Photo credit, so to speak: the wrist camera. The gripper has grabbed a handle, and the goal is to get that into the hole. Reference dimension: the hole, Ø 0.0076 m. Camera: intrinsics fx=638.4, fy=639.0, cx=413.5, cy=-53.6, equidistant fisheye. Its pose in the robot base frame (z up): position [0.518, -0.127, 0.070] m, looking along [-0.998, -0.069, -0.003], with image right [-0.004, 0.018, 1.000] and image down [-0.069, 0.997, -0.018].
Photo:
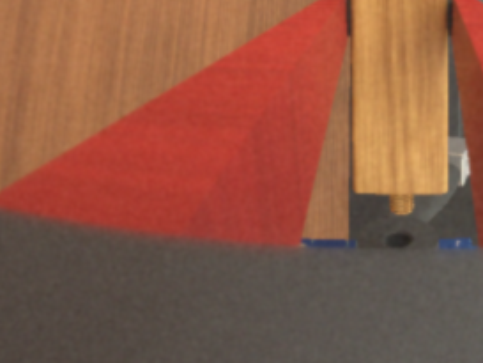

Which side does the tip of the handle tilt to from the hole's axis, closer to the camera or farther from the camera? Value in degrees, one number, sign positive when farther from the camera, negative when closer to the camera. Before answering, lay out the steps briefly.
Tip at [401, 208]
50 mm back along its center line: [400, 28]
If it were straight, that would be at [396, 27]
The difference has a component of 0.3 px closer to the camera
At about 1.24 px/mm, that's 0.3 / 1.24 = 0.2 mm
Its rear end leans asin(0.2 / 50) = 0° that way
Answer: 0
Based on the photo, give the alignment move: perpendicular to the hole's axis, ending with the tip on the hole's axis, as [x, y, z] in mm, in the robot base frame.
[-4.7, -1.1, -1.6]
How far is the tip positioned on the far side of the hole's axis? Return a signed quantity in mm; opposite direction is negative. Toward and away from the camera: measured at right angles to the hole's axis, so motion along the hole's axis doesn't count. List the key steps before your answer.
Tip at [401, 208], hole at [397, 238]
Gap along the axis ≈ 13.4 mm
Pushed straight in, it lands at [402, 248]
Its miss has a component of 10.3 px closer to the camera
Scale that way ≈ 2.09 px/mm
Offset = 10.3 / 2.09 = 4.9 mm
Answer: -4.9
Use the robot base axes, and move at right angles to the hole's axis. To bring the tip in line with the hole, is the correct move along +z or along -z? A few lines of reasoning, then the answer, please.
Move right ≈ -1.4 mm, along [-0.04, -0.01, 1.00]
Move farther from the camera ≈ 4.9 mm, along [-0.97, -0.24, -0.04]
z: -1.4 × 1.0 + 4.9 × -0.04 = -1.6 mm
Answer: -z
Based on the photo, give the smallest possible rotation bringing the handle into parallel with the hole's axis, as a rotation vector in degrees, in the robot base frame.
[1, 0, 0]
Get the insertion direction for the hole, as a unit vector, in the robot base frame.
[-0.24, 0.97, 0.00]
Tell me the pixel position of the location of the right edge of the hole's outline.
[411, 238]
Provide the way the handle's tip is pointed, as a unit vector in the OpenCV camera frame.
[0.00, 0.98, 0.17]
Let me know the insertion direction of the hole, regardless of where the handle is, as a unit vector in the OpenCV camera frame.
[0.02, 0.99, 0.17]
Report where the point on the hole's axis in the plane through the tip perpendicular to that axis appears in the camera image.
[396, 199]
